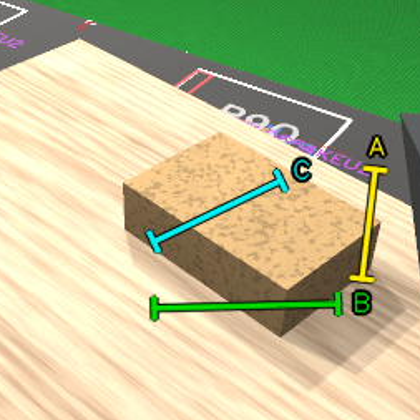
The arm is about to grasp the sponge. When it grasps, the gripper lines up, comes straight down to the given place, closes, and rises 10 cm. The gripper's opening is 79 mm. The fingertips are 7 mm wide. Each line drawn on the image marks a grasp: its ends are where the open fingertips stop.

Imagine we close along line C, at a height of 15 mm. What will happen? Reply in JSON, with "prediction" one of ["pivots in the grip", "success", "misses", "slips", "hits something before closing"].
{"prediction": "success"}
